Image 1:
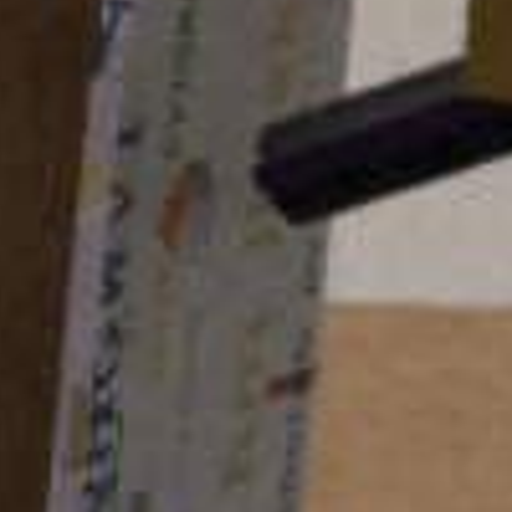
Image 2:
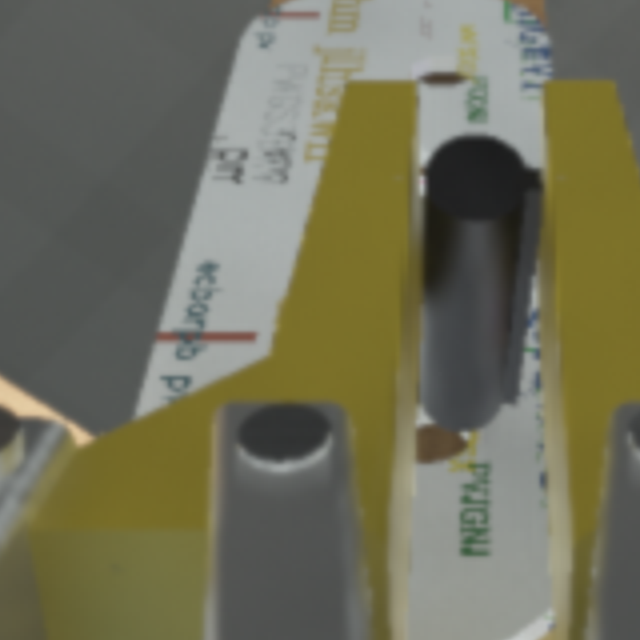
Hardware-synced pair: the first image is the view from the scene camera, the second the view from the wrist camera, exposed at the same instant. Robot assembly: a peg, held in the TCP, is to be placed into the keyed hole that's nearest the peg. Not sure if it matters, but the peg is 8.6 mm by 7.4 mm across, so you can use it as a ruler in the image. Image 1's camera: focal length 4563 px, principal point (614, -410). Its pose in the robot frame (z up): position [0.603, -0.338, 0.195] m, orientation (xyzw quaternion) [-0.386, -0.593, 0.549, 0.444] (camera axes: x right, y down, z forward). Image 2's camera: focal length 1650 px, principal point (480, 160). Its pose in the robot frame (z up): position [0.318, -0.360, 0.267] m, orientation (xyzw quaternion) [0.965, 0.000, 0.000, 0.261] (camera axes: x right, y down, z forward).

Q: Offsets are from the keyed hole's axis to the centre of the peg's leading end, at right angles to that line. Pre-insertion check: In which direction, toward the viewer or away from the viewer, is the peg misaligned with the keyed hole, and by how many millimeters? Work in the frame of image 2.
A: Toward the viewer, 4.2 mm

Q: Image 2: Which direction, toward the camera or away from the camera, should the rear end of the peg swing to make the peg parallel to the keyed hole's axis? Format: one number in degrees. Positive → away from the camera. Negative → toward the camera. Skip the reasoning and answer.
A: +25

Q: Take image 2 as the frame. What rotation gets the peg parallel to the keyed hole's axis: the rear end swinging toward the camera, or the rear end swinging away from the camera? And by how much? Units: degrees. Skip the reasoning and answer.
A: away, 25 degrees

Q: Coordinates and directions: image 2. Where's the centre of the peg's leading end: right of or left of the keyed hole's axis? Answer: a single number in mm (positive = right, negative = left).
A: +3.1

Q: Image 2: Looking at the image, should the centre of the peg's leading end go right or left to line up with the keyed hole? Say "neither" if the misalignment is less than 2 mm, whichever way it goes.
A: left
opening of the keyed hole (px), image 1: (191, 214)
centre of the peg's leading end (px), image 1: (285, 174)
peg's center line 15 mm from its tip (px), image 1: (480, 107)
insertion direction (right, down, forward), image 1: [-0.95, -0.10, 0.31]
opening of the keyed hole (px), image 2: (427, 433)
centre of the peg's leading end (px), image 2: (461, 393)
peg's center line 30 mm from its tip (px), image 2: (474, 207)
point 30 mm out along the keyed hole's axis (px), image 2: (421, 148)
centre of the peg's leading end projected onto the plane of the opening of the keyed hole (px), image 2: (462, 462)
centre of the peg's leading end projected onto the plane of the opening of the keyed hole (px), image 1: (179, 159)
